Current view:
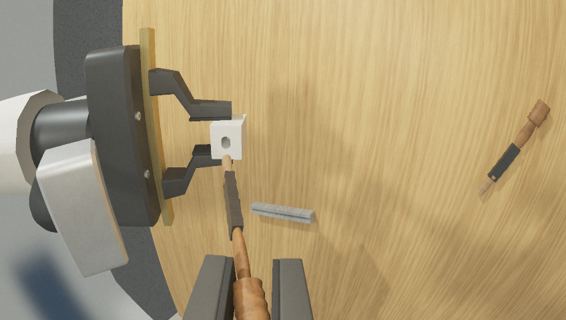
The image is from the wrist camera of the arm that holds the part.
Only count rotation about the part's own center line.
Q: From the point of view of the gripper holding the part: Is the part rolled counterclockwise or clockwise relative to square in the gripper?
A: Clockwise
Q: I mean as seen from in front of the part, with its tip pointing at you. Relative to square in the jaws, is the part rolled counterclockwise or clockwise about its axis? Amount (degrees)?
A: Counterclockwise, 11°
